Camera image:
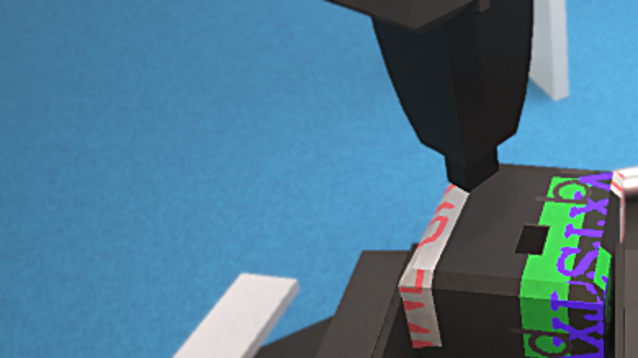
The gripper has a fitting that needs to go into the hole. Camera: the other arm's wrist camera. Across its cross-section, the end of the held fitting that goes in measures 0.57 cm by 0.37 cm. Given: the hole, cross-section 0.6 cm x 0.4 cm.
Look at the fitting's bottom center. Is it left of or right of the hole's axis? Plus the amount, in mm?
Left, 7.2 mm

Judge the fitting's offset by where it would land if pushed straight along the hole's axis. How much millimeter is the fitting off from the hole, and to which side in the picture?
7.2 mm to the left

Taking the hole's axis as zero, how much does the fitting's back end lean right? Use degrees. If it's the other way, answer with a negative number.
0

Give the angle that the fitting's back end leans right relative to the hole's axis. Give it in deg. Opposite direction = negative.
0
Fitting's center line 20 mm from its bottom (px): (457, 42)
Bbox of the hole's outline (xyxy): [514, 224, 549, 254]
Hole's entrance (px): (532, 238)

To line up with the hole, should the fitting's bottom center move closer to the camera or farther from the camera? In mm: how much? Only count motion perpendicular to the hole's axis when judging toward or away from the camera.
Farther, 5.6 mm
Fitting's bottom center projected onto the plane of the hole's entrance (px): (486, 274)

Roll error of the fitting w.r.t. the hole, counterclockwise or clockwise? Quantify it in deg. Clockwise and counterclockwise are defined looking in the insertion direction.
Clockwise, 29 deg
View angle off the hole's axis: 46 deg
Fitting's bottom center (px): (473, 176)
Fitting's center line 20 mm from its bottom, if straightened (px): (456, 42)
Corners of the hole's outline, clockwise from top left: (523, 224), (549, 226), (540, 254), (514, 252)
